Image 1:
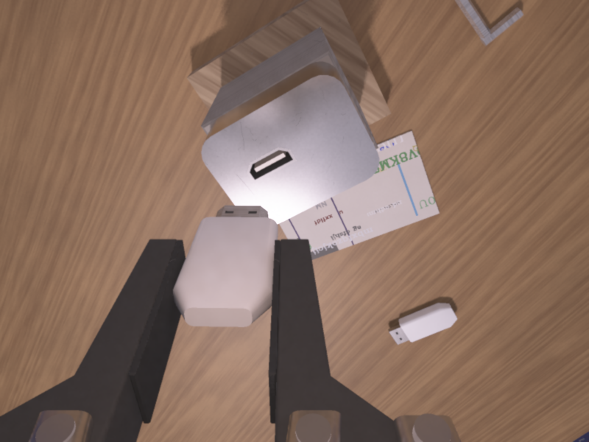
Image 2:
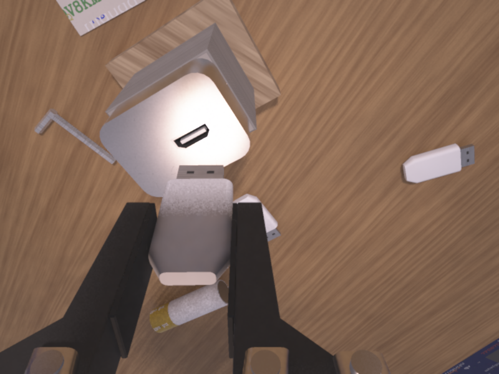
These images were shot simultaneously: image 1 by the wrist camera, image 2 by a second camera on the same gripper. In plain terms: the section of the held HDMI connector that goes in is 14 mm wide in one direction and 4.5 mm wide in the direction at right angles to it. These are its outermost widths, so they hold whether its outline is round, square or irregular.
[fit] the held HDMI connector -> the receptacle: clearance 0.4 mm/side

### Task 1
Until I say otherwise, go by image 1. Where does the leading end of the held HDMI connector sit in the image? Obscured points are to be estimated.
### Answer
(243, 212)
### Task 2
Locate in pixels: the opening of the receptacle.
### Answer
(269, 163)
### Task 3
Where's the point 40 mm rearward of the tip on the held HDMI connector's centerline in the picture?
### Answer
(220, 306)
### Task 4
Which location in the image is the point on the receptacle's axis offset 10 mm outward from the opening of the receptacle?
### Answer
(268, 177)
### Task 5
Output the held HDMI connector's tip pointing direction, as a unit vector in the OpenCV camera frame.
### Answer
[0.02, -0.47, 0.88]
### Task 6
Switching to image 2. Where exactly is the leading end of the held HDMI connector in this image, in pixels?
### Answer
(202, 170)
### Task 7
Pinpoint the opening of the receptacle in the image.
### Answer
(192, 137)
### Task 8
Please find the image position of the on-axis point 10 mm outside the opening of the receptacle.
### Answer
(189, 149)
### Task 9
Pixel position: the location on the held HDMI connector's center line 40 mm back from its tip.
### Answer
(189, 268)
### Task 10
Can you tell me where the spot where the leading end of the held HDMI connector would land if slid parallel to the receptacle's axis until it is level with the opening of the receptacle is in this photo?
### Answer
(208, 132)
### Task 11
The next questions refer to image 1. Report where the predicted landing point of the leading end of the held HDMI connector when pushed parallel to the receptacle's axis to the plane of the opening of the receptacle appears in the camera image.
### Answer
(251, 169)
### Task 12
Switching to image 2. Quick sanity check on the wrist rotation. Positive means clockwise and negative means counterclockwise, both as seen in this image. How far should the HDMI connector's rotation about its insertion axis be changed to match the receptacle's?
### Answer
-30°
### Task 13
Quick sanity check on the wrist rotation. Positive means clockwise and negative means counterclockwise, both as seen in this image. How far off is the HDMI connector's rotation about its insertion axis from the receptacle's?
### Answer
30°
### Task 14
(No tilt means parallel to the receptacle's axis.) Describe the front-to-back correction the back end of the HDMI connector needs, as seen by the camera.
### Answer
Leaning toward the camera
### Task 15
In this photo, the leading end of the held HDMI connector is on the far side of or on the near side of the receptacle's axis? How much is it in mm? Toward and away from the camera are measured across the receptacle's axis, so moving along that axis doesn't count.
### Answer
Near side, 3.6 mm
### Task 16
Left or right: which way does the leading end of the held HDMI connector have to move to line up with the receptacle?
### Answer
Left
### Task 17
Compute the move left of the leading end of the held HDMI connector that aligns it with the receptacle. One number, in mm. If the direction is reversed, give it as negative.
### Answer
5.4
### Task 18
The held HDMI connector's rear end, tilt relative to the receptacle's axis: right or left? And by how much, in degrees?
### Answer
Right, 1°
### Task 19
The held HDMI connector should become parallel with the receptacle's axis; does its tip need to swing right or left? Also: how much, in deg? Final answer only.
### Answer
Right, 1°
